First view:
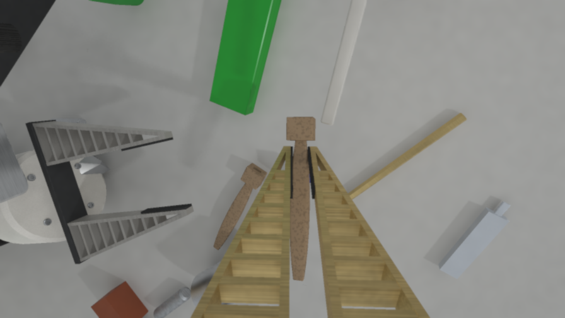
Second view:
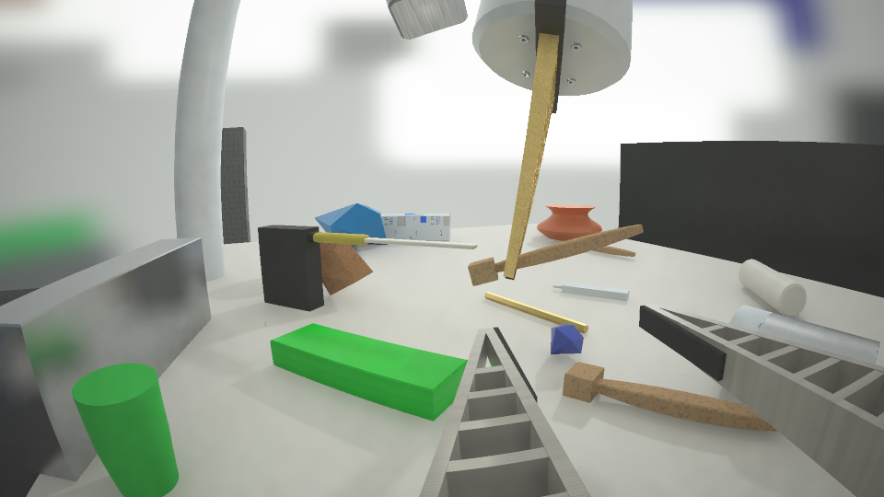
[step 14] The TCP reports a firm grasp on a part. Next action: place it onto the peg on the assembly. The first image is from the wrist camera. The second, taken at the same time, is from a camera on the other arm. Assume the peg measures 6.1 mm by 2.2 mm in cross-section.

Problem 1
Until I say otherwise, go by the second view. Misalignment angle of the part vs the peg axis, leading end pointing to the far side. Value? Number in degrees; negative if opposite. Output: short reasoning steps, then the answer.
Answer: If it were straight, the part would be seen about 71° from end-on
It's seen about 84° from end-on
Its rear end leans 84 - 71 = 13° to the far side, so its leading end points to the near side
Final answer: -13

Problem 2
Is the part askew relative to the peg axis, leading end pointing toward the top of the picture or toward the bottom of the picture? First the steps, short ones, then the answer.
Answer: Leading end at (471, 274)
50 mm back along its center line: (576, 246)
If it were straight, that would be at (580, 283)
The difference has a component of 37.0 px toward the top of the picture
At about 2.27 px/mm, that's 37.0 / 2.27 = 16.3 mm
Its rear end leans asin(16.3 / 50) = 19° that way, so its leading end points toward the bottom of the picture
Final answer: Down

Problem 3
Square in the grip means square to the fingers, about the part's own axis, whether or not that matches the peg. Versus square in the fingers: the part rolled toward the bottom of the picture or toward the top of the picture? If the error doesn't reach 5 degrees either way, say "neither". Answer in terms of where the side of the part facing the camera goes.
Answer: Down

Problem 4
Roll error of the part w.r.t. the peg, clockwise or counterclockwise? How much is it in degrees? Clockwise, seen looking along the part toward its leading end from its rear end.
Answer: Clockwise, 3 degrees

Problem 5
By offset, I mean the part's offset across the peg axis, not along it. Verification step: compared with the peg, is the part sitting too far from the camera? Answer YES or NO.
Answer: NO

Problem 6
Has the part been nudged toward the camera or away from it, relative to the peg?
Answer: Toward it

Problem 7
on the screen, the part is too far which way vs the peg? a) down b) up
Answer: a

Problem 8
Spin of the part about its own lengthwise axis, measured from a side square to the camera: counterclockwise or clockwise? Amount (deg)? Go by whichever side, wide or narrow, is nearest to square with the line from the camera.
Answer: Counterclockwise, 7 degrees
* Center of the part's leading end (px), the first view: (301, 117)
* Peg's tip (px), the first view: (326, 123)
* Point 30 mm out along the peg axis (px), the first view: (311, 181)
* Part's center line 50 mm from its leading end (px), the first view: (299, 216)
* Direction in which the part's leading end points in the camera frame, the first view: [0.01, -1.00, -0.03]
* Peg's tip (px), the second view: (475, 246)
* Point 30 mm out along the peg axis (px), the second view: (536, 250)
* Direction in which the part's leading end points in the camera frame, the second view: [-0.95, 0.26, 0.16]
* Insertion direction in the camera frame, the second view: [-0.92, -0.06, 0.39]
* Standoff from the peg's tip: 3.0 mm
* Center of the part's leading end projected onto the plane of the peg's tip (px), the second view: (465, 273)
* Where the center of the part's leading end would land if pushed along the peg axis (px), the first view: (302, 111)

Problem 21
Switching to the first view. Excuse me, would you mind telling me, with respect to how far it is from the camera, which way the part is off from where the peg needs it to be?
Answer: Too far from the camera

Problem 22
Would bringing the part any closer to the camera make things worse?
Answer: No

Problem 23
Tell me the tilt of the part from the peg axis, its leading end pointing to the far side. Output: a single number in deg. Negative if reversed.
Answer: 19

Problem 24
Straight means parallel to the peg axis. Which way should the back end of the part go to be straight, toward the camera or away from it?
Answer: Away from the camera, by 19°.
